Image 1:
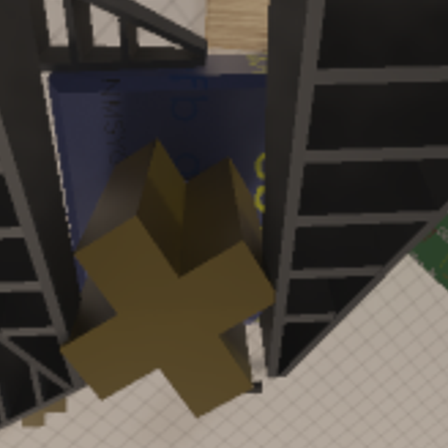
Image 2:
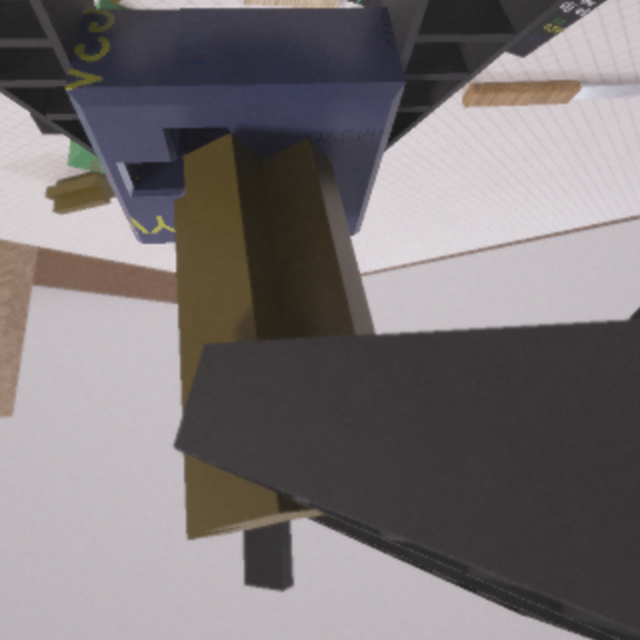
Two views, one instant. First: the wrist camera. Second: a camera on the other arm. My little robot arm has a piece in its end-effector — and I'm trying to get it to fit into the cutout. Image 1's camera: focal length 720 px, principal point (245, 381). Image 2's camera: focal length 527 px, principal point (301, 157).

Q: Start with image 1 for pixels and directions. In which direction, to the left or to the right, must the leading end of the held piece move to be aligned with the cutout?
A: right
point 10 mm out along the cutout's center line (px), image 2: (205, 221)
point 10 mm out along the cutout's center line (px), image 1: (188, 271)
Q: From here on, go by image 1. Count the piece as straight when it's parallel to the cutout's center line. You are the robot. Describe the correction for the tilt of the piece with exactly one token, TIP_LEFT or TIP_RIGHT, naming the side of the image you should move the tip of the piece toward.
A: TIP_LEFT
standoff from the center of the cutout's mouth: 2.1 mm
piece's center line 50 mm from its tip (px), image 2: (293, 461)
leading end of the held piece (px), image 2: (252, 181)
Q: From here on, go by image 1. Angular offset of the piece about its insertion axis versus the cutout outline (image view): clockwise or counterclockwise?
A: counterclockwise
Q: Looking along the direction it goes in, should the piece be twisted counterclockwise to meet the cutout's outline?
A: No.
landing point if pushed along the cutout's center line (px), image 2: (252, 172)
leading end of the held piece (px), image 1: (178, 216)
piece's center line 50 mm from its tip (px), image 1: (170, 307)
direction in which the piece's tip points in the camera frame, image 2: [-0.17, -0.79, 0.58]
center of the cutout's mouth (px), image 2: (207, 178)
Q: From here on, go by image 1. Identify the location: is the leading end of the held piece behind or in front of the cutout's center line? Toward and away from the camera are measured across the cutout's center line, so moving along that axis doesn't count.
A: in front
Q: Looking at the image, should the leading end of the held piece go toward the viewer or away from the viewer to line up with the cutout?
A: away
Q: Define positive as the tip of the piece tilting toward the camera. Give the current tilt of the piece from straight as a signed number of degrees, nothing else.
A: -6
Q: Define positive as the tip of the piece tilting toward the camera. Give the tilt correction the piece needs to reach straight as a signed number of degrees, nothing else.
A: 6
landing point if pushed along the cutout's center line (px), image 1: (178, 212)
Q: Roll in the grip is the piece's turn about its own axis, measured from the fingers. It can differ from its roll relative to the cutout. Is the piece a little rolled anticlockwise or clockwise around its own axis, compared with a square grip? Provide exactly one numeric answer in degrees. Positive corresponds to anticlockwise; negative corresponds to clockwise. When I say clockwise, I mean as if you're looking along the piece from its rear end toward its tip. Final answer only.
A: 30
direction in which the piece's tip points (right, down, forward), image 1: [-0.06, -0.48, 0.88]
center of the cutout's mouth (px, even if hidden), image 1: (187, 251)
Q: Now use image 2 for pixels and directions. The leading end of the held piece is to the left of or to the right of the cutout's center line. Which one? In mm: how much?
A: right, 9.0 mm
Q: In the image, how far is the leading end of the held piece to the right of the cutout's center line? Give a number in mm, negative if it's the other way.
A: 9.0
